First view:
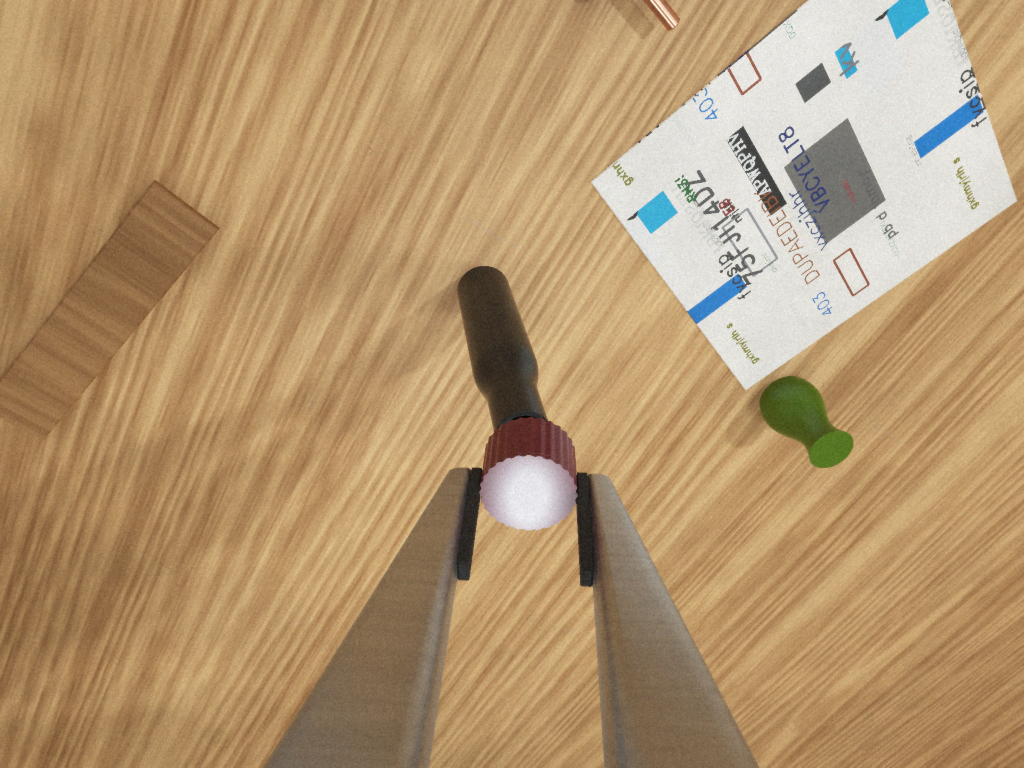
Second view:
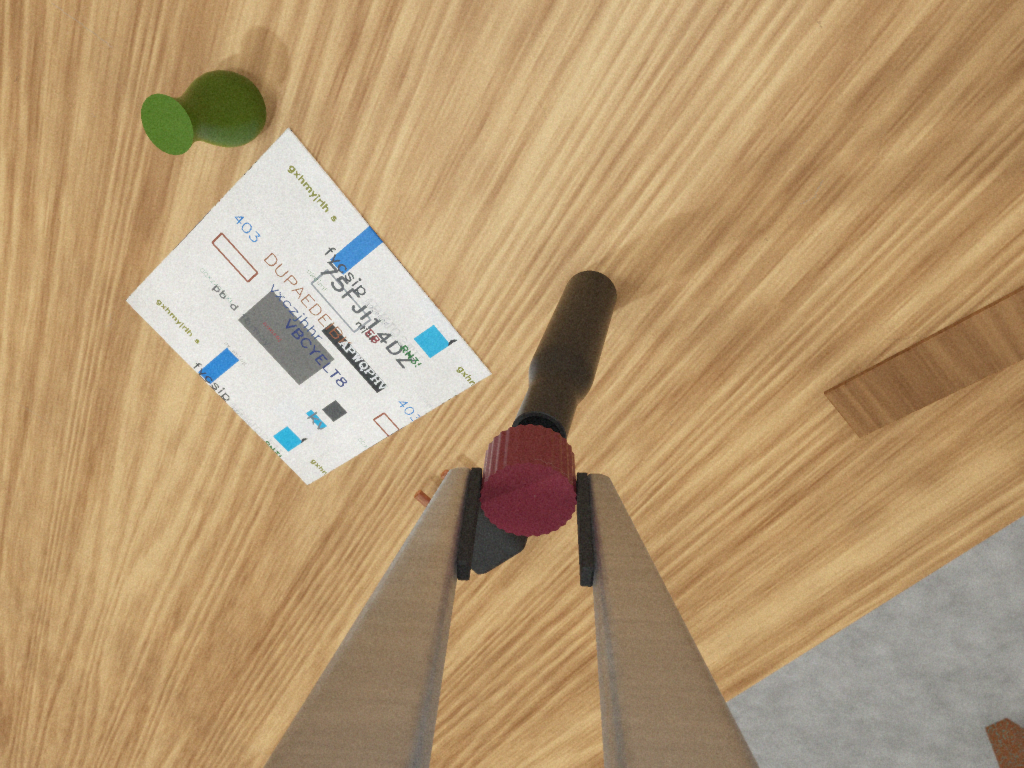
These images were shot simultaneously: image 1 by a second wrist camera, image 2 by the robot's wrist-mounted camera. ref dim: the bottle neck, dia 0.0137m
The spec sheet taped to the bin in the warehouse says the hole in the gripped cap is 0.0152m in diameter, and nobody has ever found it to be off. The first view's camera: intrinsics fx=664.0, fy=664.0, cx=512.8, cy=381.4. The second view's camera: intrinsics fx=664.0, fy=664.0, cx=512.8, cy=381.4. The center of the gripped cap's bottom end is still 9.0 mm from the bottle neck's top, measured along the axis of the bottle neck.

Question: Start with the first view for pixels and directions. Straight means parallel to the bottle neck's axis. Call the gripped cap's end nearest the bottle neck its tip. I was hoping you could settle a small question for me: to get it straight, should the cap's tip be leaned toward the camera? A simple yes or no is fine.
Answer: Yes

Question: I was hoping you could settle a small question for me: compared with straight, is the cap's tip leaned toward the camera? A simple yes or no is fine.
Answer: No

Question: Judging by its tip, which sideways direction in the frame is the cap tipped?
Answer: Right

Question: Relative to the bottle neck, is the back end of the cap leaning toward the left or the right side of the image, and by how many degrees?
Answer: Toward the left side, 10.9 degrees

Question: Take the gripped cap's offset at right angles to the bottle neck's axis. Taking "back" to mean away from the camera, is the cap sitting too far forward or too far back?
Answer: too far forward

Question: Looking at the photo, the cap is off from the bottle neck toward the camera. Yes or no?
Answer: Yes
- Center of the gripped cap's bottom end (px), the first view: (530, 454)
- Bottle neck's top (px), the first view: (523, 434)
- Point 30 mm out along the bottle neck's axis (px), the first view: (547, 520)
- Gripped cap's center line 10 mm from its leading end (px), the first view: (528, 482)
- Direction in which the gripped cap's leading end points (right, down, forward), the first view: [0.05, -0.52, 0.85]
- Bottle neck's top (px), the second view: (538, 435)
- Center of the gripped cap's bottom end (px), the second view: (529, 460)
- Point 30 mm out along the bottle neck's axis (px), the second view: (507, 518)
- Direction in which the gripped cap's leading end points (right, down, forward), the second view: [0.05, -0.52, 0.85]
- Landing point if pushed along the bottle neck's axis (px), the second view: (538, 438)
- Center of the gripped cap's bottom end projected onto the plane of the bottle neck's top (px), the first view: (523, 431)
